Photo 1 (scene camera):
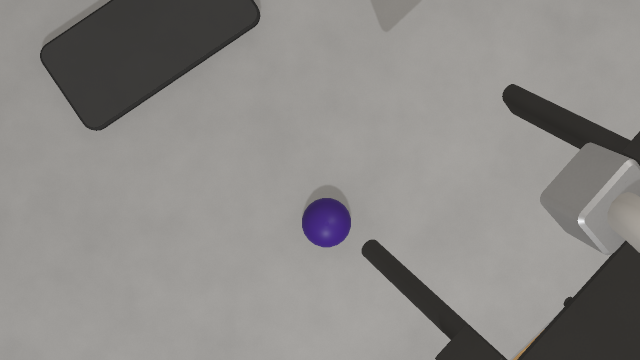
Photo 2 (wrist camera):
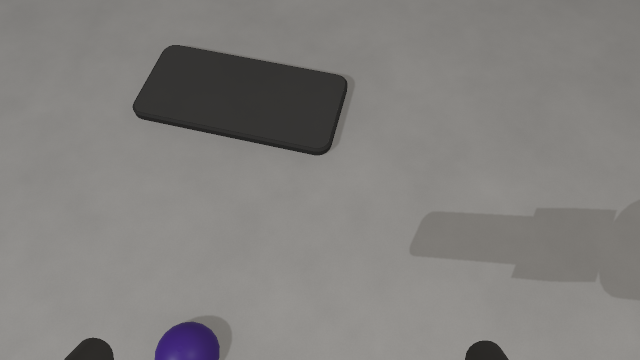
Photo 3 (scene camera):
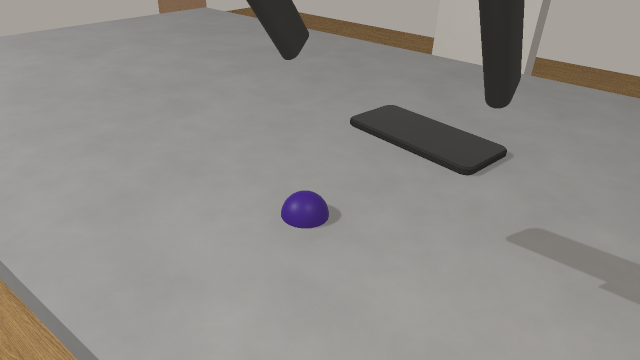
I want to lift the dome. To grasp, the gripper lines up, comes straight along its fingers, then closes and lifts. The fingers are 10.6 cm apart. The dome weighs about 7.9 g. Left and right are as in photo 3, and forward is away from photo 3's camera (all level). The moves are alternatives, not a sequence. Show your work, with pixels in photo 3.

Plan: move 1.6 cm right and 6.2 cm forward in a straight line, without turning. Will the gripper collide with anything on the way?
Path of the gripper's tip: (387, 65) to (399, 38)
Height above the table: 13.4 cm to 13.4 cm
Nothing is in the way.
Answer: No

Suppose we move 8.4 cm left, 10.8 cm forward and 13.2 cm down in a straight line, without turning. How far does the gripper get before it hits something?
Path of the gripper's tip: (387, 65) to (257, 178)
Height above the table: 13.4 cm to 0.3 cm
After 16.4 cm, a finger hits the dome at (317, 199).
Answer: About 16.4 cm
